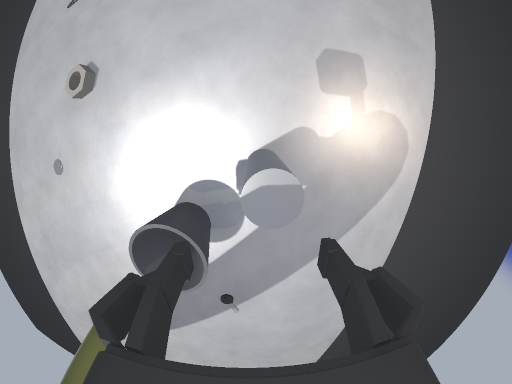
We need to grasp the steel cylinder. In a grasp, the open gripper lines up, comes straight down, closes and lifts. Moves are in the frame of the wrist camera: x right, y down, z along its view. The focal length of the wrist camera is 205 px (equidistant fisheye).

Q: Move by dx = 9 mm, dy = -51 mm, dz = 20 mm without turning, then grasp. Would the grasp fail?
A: No

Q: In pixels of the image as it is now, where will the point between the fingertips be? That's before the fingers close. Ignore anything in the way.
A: (268, 179)

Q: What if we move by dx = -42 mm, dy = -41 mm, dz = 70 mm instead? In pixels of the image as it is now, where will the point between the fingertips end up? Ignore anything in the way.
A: (213, 192)

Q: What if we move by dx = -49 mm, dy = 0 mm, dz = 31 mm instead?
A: (195, 242)
